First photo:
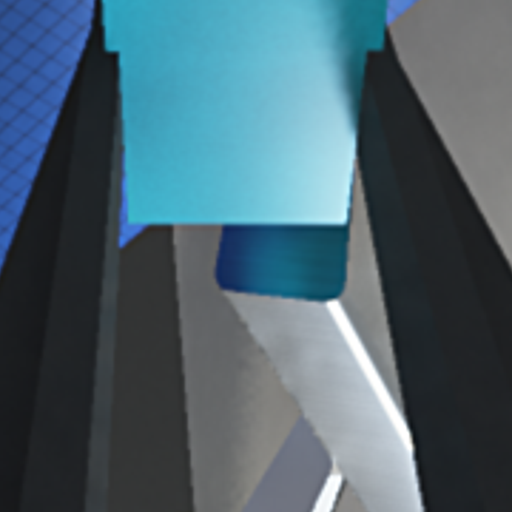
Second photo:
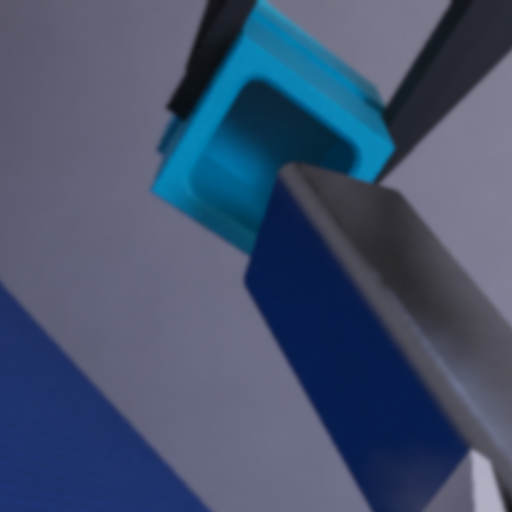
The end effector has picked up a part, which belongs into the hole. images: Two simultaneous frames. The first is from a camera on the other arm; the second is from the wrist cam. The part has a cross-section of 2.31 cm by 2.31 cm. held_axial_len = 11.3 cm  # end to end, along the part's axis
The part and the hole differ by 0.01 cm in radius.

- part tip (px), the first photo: [285, 220]
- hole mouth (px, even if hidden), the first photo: [230, 120]
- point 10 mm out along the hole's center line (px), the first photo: [229, 160]
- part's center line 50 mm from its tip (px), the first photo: [362, 359]
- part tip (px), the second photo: [325, 242]
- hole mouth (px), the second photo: [272, 169]
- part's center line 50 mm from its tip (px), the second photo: [442, 413]
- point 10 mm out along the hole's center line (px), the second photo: [272, 182]
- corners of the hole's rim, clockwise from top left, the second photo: [251, 71], [363, 153], [292, 260], [181, 186]
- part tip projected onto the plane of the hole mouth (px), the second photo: [319, 203]
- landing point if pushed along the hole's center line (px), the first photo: [292, 119]
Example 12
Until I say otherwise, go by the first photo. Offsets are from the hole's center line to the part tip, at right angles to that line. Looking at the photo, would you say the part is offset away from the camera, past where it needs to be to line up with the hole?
Yes
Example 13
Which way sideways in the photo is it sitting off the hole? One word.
right
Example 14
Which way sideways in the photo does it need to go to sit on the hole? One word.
left
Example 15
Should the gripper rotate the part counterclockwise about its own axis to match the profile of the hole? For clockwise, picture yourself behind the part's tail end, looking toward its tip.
no
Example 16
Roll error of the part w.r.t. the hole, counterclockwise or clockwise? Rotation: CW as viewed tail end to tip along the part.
counterclockwise
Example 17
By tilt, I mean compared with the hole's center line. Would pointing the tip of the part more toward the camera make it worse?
Yes
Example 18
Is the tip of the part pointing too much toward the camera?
Yes
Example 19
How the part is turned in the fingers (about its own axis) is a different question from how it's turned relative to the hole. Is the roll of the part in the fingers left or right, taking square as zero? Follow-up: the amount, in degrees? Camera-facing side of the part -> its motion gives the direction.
left, 14.9°
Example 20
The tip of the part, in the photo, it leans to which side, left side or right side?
left
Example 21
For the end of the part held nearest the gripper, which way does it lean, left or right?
right
